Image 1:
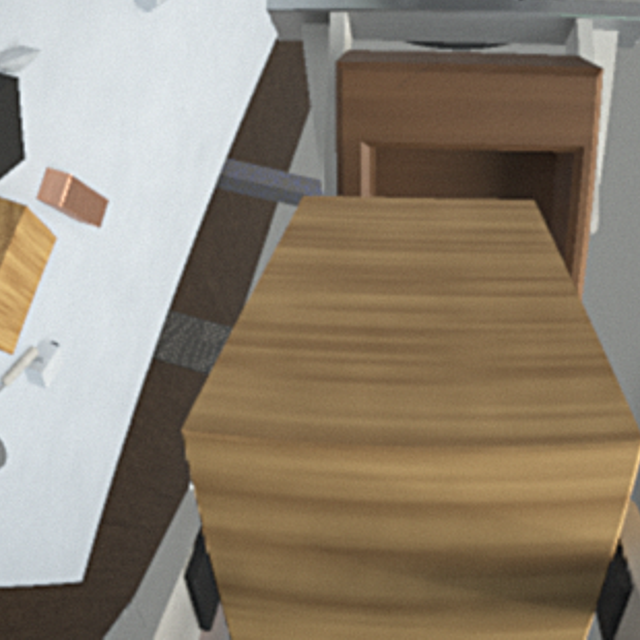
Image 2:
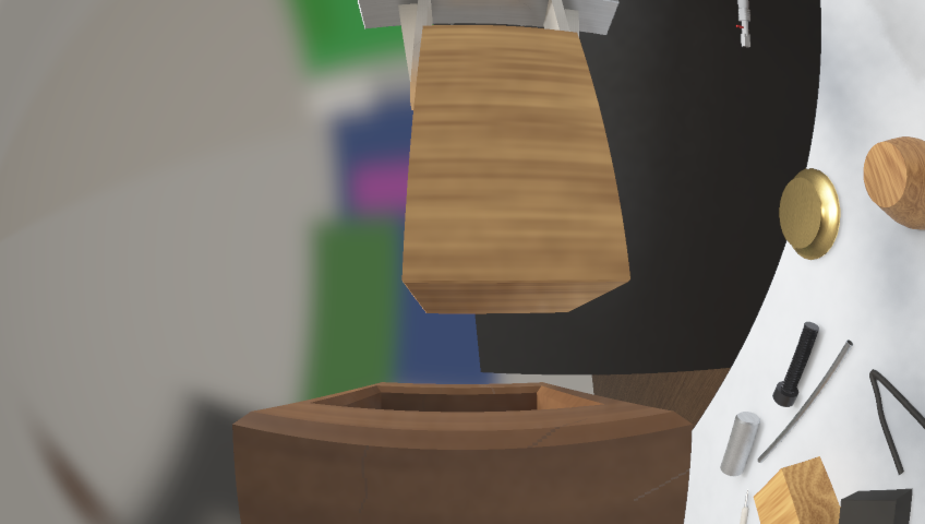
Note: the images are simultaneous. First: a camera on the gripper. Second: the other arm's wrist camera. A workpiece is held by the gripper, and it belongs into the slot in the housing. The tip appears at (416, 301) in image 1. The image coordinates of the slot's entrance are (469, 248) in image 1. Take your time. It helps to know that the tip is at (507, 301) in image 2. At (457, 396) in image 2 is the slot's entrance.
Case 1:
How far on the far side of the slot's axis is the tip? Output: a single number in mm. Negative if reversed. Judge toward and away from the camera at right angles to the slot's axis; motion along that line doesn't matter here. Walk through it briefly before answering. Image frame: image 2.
Image 2: tip at (507, 301), slot at (457, 396)
Image 1: tip at (416, 301), slot at (469, 248)
Let g be the gap along the axis, d the offset away from image 2's camera, and s the offset to the right in image 2
s ≈ 12.9 mm
In image 2 it looks 24.5 mm out along the axis: 0.99 g + 0.1 d - 0.01 s = 24.5
In image 1 it looks 9.5 mm out along the axis: 0.39 g + 0.89 d - 0.23 s = 9.5
Solving: g = 24.5 mm, d = 3.3 mm
Answer: 3.3
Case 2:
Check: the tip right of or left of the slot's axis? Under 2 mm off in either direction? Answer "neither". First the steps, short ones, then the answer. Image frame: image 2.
Tip at (507, 301), slot at (457, 396)
Gap along the axis ≈ 24.4 mm
Pushed straight in, it lands at (508, 394)
Its miss has a component of 51.2 px right
Scale that way ≈ 3.96 px/mm
Offset = 51.2 / 3.96 = 12.9 mm
Answer: right
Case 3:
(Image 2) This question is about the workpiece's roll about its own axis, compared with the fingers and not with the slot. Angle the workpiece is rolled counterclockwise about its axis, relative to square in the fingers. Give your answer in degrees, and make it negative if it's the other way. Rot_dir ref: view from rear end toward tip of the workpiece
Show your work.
Across its tip, its midline runs from (416, 301) to (592, 300)
Square in the fingers, that would run from (416, 301) to (592, 300)
So it's rolled about 0°
Answer: 0
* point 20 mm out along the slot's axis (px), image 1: (475, 282)
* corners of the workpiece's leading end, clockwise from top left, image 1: (303, 194), (533, 199), (515, 390), (312, 386)
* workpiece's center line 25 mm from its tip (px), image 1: (414, 361)
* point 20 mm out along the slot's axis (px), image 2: (457, 317)
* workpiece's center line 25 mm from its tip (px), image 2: (504, 214)
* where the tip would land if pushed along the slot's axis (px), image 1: (417, 256)
